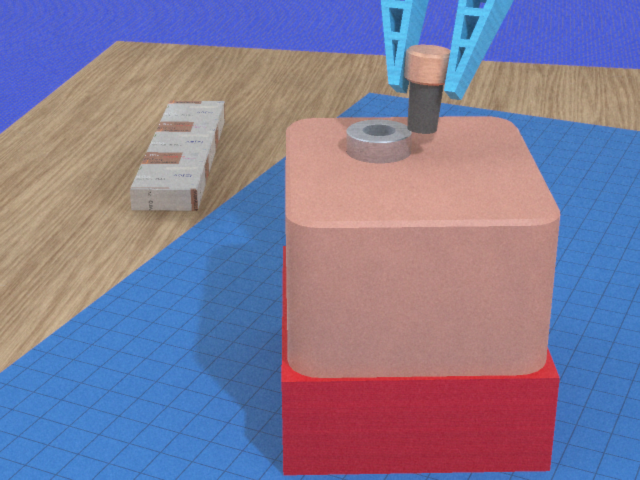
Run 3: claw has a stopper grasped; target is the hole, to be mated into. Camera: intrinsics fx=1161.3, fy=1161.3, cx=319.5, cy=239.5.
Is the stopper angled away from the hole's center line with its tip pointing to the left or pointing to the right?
Left

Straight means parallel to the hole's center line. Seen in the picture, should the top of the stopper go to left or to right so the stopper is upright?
left

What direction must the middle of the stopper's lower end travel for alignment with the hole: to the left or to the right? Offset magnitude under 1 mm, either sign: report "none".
Left

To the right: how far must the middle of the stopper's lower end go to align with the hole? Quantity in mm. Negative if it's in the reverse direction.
-15.8

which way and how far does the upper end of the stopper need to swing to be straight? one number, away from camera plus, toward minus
-3°

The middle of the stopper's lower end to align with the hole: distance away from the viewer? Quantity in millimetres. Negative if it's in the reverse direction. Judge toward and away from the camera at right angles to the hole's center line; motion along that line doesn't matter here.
6.4

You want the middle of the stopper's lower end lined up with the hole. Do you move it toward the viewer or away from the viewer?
Away
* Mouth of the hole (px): (379, 130)
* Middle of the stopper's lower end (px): (421, 129)
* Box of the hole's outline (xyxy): [362, 124, 395, 136]
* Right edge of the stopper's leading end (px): (436, 130)
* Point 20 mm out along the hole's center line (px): (380, 78)
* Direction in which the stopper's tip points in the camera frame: [-0.07, 0.92, 0.39]
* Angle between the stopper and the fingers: 28 degrees
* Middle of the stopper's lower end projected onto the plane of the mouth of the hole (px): (421, 137)
